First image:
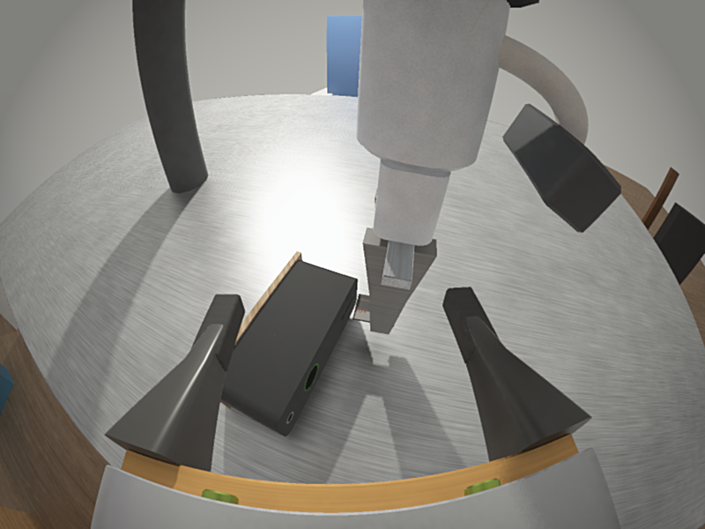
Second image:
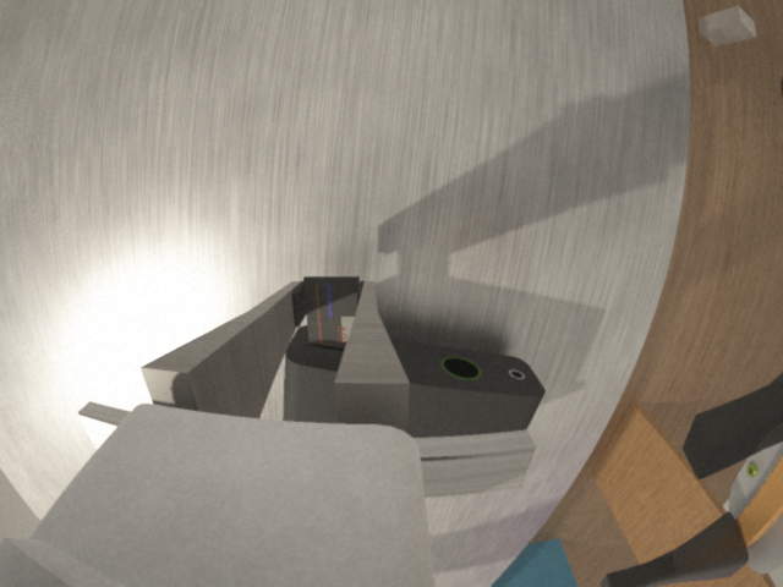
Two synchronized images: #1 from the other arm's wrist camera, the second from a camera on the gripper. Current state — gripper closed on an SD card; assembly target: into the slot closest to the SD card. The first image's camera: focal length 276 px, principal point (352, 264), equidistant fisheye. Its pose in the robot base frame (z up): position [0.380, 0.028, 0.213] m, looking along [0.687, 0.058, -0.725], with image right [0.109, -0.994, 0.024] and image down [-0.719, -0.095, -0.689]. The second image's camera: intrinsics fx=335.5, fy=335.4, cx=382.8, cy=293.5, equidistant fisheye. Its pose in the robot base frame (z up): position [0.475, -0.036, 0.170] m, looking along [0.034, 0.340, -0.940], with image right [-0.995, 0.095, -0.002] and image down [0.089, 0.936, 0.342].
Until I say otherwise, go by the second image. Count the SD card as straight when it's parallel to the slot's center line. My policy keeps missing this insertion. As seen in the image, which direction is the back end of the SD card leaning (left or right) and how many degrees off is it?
Left, 10.5 degrees
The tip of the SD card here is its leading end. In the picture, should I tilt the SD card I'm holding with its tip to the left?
Yes
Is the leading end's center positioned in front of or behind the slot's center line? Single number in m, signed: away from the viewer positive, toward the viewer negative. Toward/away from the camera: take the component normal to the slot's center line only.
-0.008
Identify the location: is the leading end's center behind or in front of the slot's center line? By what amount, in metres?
0.008 m in front
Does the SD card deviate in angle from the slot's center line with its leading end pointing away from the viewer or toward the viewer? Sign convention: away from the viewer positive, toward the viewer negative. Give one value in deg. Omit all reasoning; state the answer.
-1.7
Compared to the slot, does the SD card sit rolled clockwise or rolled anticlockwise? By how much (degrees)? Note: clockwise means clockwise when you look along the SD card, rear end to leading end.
0.0°
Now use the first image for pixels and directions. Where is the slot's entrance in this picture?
(347, 307)
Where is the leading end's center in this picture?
(355, 306)
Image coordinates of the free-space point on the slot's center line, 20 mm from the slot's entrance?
(371, 315)
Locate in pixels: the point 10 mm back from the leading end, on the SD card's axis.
(368, 308)
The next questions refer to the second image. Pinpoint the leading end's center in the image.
(335, 343)
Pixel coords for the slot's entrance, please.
(333, 347)
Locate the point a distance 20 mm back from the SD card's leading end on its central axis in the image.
(332, 303)
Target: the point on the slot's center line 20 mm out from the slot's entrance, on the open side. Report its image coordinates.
(338, 311)
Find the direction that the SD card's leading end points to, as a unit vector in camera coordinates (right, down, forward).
[0.00, 0.95, 0.33]
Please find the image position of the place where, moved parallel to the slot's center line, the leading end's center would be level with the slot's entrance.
(333, 356)
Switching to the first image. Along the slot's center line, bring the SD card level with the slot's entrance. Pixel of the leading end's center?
(347, 303)
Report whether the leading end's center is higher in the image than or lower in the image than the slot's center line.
higher
